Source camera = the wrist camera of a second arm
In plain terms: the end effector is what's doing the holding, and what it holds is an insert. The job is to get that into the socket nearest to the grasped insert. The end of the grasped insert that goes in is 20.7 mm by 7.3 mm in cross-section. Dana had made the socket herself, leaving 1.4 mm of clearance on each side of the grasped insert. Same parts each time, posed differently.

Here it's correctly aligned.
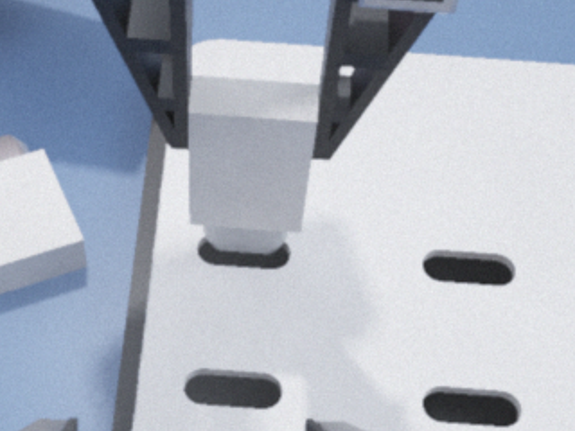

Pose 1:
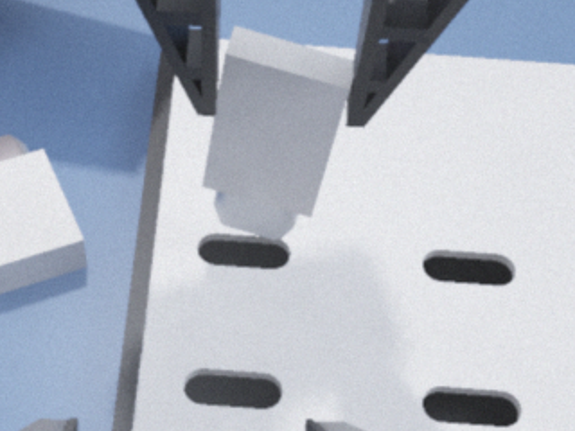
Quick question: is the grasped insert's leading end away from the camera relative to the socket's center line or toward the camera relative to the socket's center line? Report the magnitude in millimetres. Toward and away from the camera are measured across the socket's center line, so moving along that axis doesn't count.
1.9 mm away
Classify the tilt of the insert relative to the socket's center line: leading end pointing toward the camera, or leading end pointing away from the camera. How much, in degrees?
9 degrees toward
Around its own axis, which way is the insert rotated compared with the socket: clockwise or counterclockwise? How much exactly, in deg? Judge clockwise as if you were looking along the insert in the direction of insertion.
8 degrees clockwise
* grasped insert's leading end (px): (251, 225)
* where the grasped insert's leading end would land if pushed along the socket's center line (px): (250, 245)

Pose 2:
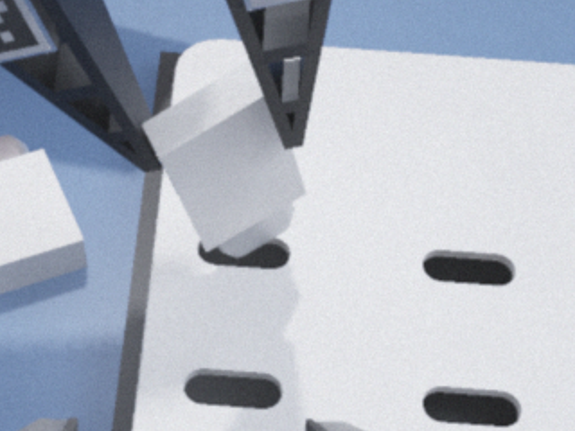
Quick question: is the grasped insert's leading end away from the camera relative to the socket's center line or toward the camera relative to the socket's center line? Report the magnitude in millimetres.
0.5 mm away
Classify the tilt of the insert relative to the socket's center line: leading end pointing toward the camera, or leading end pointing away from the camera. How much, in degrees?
6 degrees away
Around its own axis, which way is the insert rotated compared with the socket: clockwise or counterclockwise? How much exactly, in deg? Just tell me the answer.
27 degrees counterclockwise
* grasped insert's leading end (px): (259, 235)
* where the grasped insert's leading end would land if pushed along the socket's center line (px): (257, 250)

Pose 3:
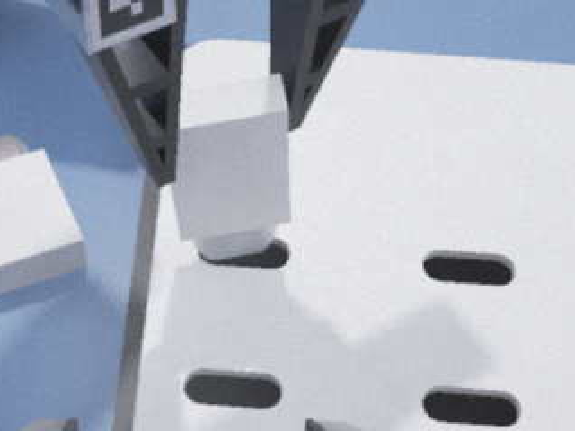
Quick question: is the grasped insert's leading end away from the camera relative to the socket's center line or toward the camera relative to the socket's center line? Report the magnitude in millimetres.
0.8 mm toward
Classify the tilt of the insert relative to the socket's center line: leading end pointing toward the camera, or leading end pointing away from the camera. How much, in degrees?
0 degrees
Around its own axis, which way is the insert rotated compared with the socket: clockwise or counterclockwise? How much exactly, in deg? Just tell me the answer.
12 degrees counterclockwise
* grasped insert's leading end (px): (235, 246)
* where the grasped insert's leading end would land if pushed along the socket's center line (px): (235, 253)

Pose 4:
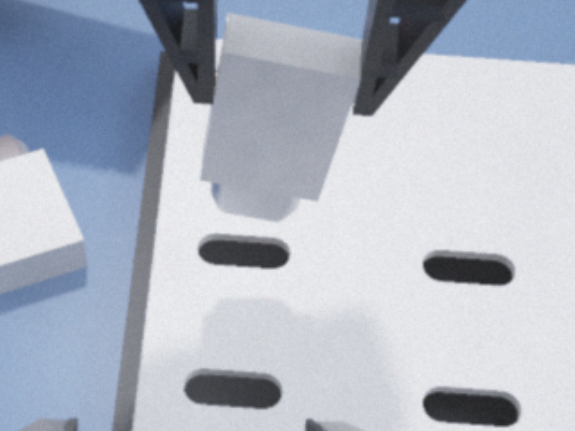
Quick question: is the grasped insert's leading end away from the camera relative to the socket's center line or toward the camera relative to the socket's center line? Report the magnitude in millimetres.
4.3 mm toward
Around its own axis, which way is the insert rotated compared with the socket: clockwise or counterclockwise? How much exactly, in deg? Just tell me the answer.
0 degrees
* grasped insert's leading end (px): (251, 207)
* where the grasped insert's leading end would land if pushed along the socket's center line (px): (247, 265)

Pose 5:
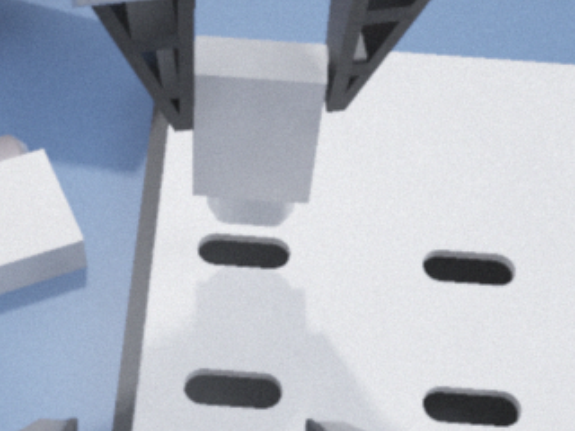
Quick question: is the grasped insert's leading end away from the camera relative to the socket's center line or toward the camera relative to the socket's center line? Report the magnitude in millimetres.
0.1 mm toward
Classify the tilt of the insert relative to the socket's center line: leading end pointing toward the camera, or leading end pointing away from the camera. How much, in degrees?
0 degrees
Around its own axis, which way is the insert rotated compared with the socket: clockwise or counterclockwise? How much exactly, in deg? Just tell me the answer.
0 degrees
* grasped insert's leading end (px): (249, 215)
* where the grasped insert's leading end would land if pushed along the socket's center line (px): (247, 251)
